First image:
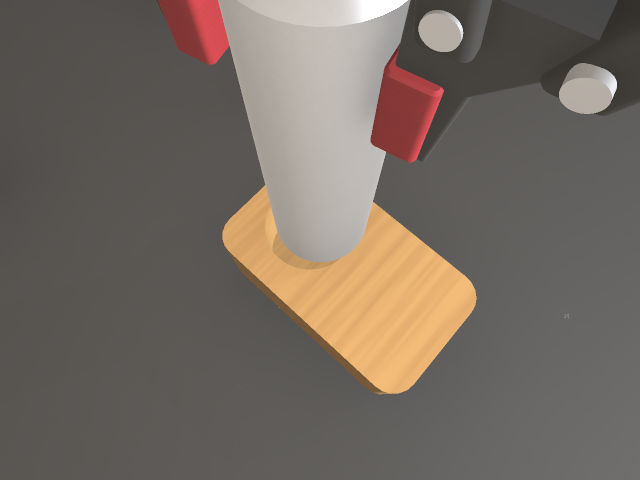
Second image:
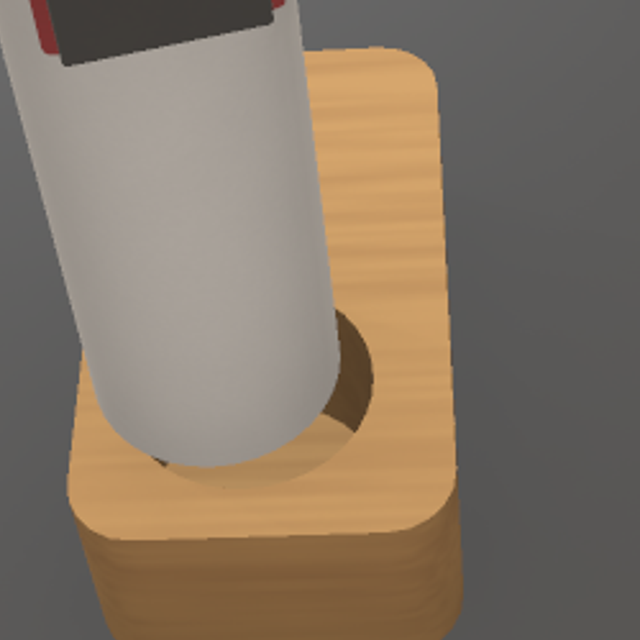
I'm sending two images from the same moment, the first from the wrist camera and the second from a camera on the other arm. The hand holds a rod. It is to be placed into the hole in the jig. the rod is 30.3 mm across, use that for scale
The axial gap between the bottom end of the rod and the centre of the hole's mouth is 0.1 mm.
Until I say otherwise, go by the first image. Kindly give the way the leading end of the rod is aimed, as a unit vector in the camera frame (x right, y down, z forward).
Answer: [0.00, 0.33, 0.94]
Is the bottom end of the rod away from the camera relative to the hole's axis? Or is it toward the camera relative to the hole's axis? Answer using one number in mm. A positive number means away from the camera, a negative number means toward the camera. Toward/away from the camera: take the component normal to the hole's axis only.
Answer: 1.6
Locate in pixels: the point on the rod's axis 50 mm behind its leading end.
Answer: (321, 141)
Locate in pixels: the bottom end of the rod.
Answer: (321, 220)
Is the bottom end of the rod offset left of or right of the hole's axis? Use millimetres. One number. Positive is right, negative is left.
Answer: 3.8
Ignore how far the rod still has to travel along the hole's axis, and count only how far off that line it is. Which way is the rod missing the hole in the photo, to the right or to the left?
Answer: It's missing it to the right.
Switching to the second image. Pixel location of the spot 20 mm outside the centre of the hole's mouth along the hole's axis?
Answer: (229, 277)
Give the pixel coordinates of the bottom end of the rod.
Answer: (218, 371)
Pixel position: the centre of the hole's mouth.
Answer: (248, 382)
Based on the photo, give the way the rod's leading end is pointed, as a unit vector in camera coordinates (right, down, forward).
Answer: [0.11, 0.71, 0.70]
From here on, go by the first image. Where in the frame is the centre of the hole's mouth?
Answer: (310, 225)
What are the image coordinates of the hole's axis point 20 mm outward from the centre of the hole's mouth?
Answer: (308, 201)
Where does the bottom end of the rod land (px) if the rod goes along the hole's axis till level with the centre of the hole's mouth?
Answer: (321, 221)
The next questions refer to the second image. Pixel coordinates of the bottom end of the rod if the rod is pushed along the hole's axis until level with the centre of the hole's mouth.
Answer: (218, 372)
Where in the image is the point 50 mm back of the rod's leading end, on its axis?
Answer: (162, 83)
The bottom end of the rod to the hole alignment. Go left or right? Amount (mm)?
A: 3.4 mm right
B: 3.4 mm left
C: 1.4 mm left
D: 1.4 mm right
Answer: A
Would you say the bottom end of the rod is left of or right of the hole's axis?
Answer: left
